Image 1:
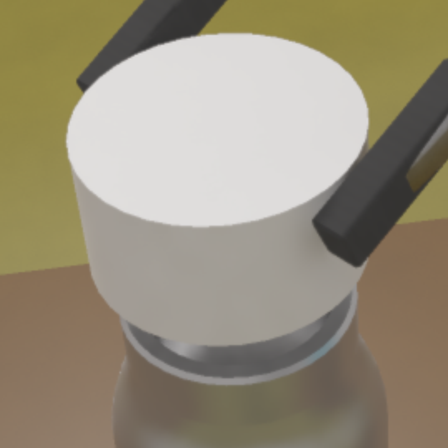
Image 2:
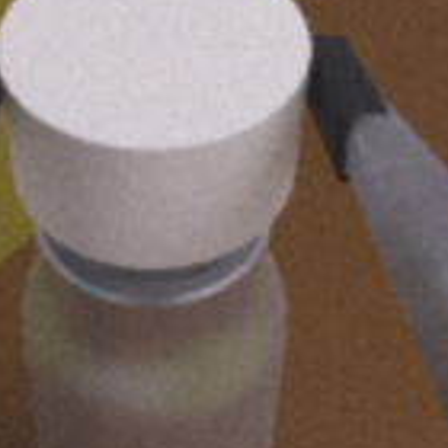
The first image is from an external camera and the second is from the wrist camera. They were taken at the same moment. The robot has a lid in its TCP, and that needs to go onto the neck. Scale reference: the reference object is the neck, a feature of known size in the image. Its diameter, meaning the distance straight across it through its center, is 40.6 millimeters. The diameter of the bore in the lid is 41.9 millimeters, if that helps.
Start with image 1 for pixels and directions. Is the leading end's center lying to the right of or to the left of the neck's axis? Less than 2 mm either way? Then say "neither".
neither
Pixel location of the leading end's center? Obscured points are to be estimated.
(228, 244)
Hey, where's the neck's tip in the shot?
(236, 292)
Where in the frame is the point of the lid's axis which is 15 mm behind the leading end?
(221, 175)
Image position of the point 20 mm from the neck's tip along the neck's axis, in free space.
(227, 204)
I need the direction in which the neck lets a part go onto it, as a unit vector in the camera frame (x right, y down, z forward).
[0.11, 0.69, 0.72]
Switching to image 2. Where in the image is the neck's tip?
(153, 203)
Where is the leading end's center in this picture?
(154, 156)
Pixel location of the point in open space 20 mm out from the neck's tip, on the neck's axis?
(152, 119)
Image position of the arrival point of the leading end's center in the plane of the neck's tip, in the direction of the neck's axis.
(154, 201)
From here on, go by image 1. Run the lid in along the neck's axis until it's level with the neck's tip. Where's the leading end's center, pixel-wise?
(233, 293)
